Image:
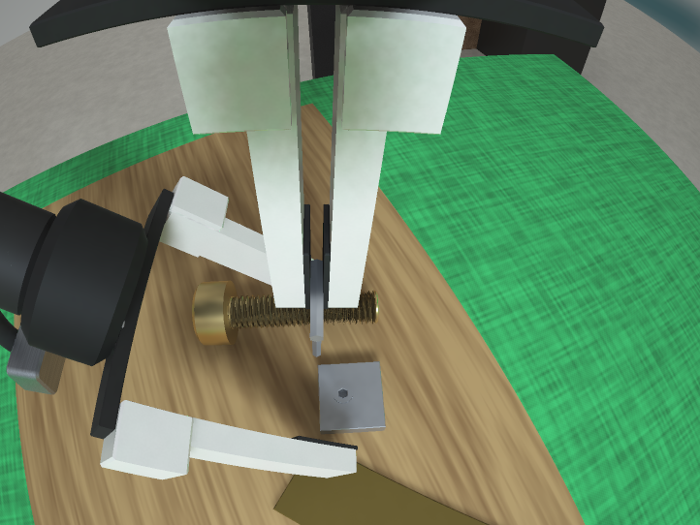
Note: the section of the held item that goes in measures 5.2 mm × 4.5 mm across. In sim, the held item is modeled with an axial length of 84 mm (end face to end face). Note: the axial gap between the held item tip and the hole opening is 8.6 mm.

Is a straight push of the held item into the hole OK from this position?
No. Swing the held item's back end 3° to the left, pivoting on its lower end. Move the held item 12.6 mm to the right and 21.4 mm toward the viewer. Then push it straight in.
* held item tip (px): (316, 353)
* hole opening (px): (343, 393)
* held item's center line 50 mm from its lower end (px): (316, 308)
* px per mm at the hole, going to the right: 1.8
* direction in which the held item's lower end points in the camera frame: [0.00, 0.48, 0.88]
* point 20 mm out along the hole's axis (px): (343, 381)
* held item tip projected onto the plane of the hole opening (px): (317, 358)
